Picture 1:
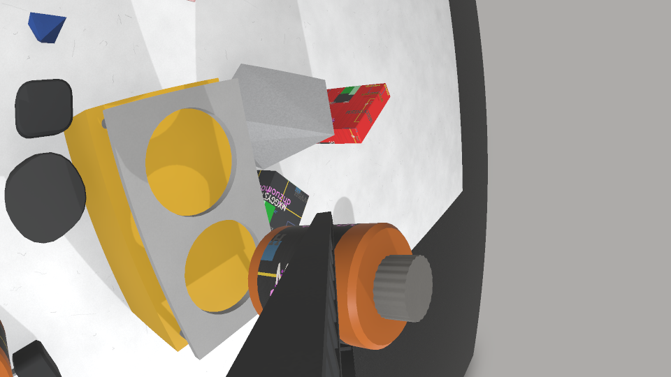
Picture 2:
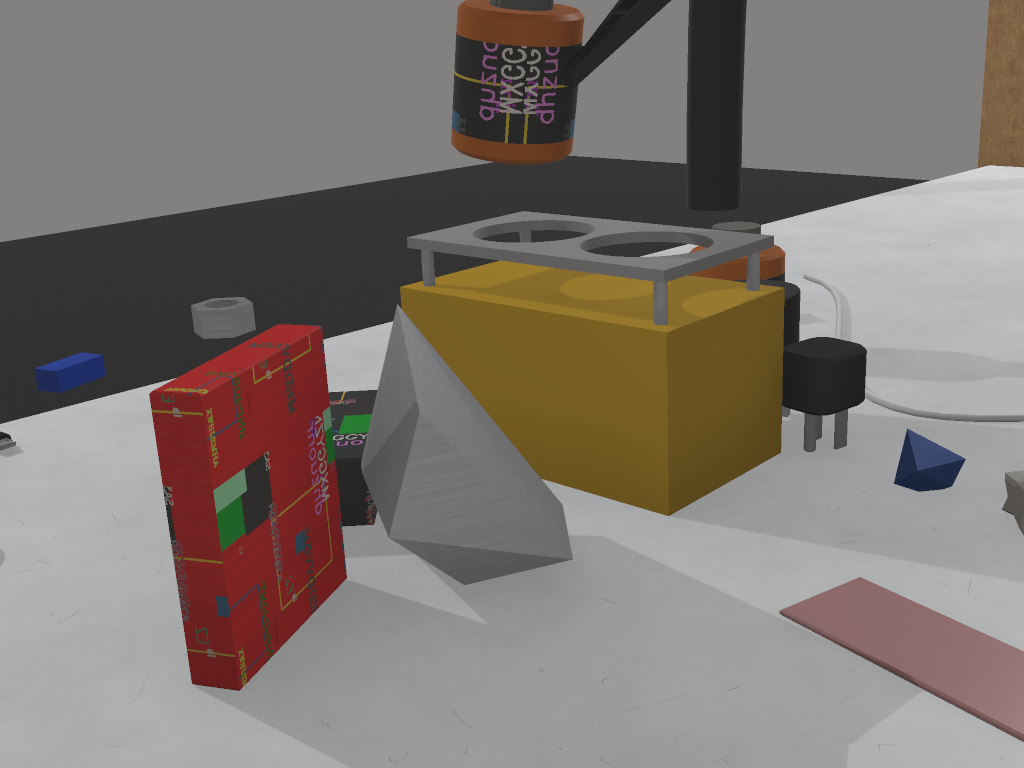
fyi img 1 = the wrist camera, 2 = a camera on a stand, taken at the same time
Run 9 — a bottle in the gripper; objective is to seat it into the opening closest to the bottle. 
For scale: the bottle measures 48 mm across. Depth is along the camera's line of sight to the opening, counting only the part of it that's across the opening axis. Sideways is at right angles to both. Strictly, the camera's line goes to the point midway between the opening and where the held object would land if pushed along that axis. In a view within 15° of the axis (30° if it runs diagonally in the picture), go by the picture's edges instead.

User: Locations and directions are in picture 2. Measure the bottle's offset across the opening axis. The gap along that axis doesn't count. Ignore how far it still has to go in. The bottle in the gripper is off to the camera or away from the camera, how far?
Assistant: To the camera, 6.1 mm.
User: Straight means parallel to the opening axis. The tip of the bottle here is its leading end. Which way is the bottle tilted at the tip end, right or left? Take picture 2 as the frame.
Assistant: Left
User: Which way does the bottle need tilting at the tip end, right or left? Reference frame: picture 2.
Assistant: Right
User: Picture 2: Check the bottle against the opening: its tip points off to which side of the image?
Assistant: Left
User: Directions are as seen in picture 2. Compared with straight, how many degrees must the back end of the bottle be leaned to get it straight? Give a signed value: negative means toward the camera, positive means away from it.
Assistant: +7.0°
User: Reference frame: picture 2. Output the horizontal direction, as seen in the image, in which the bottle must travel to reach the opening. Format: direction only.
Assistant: right
